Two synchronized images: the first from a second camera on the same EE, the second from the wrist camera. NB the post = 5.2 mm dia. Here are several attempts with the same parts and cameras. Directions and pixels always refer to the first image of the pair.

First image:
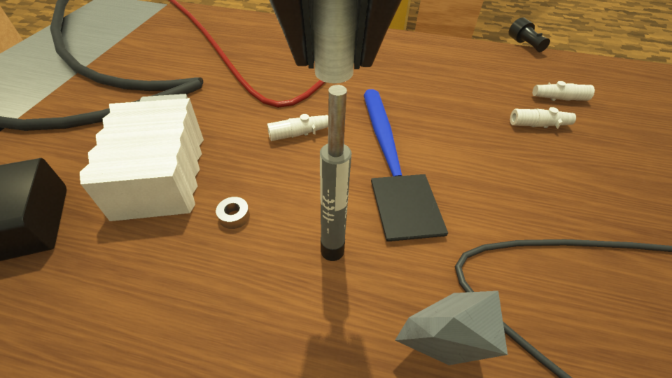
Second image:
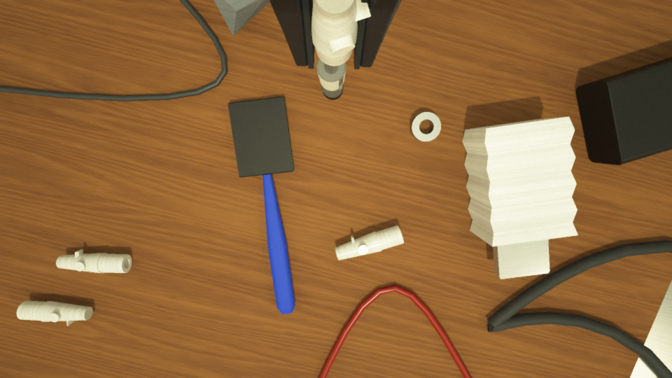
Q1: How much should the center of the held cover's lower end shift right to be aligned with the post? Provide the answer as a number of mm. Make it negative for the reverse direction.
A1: 1.1
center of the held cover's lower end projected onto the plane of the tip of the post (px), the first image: (333, 90)
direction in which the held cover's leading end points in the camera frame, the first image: [-0.01, 0.64, 0.77]
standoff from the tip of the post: 5.3 mm

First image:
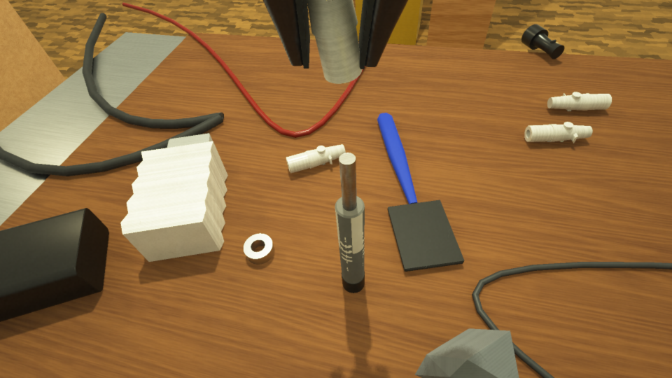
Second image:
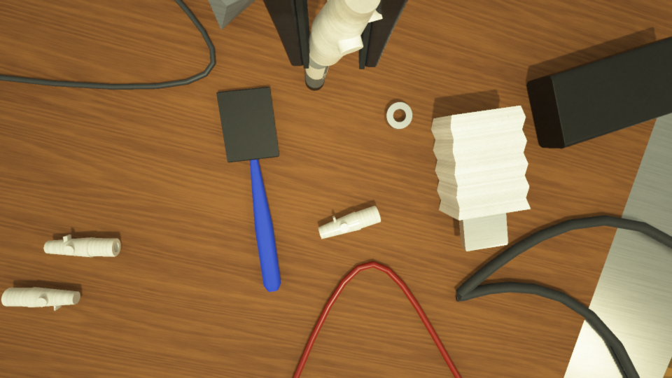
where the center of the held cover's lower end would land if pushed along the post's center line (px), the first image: (346, 139)
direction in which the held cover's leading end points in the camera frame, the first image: [0.18, 0.62, 0.76]
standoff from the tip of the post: 24.1 mm

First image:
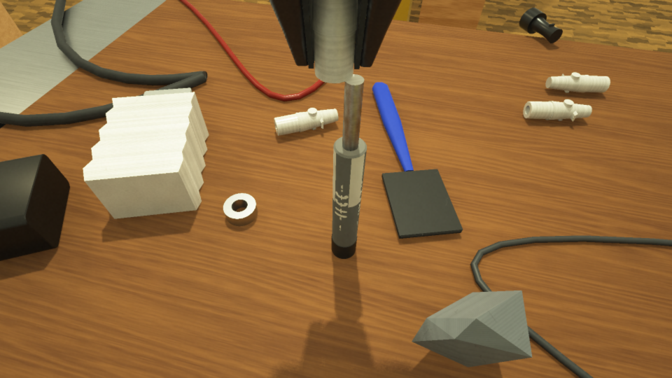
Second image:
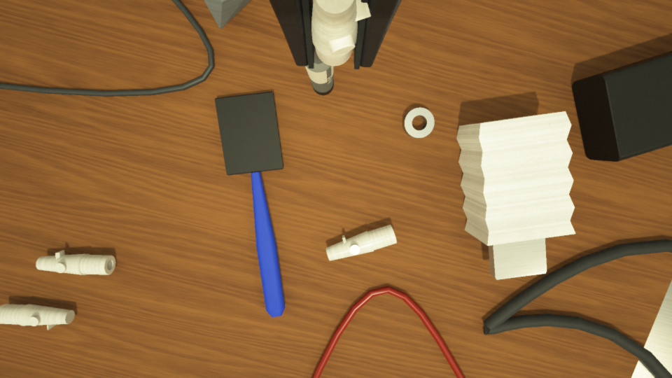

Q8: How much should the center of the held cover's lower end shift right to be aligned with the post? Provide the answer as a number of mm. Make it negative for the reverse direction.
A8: 5.6
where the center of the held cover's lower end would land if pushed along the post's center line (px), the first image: (334, 73)
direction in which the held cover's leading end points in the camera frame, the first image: [-0.01, 0.64, 0.77]
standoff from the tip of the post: 0.1 mm

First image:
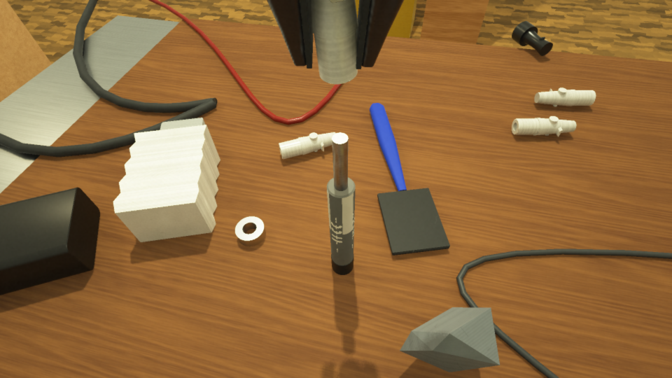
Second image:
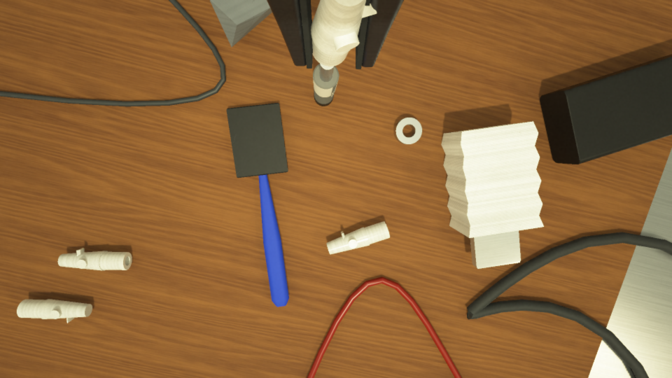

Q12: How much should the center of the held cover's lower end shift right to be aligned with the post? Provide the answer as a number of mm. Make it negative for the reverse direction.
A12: 0.0
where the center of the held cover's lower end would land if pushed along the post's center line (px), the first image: (339, 135)
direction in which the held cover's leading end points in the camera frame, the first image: [0.09, 0.60, 0.79]
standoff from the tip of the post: 22.5 mm

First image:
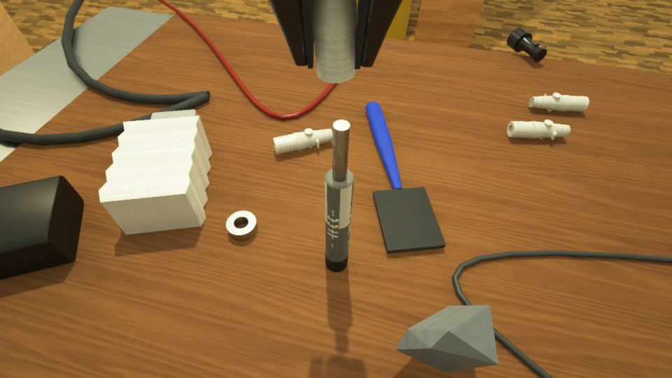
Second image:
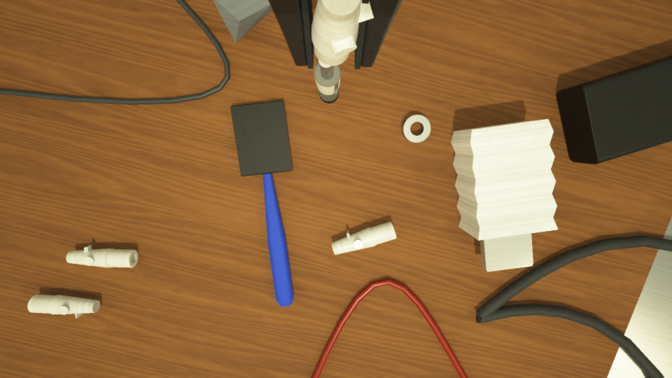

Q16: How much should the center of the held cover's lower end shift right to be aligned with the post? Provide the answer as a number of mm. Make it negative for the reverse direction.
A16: 2.0
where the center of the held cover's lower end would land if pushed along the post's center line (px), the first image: (335, 124)
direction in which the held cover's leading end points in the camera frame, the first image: [0.03, 0.64, 0.76]
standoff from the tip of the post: 17.6 mm
